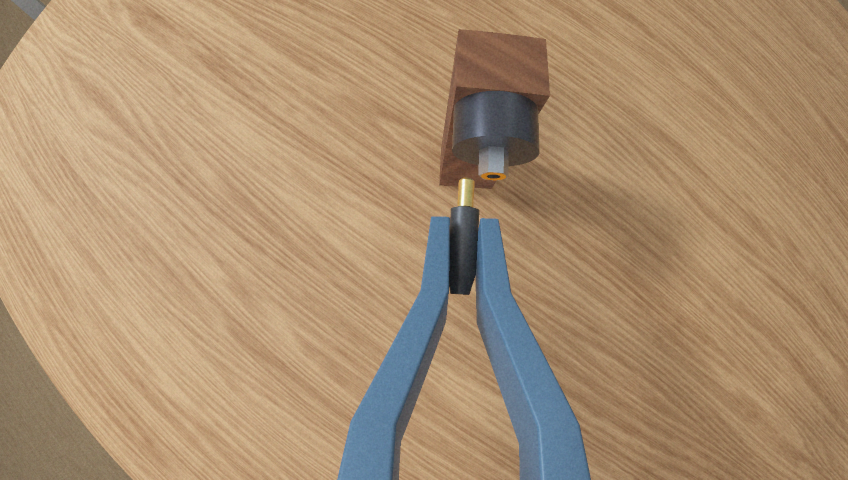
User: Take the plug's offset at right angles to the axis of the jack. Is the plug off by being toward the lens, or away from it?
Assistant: Toward the lens, 24.2 mm.

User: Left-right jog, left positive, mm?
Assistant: -10.1 mm
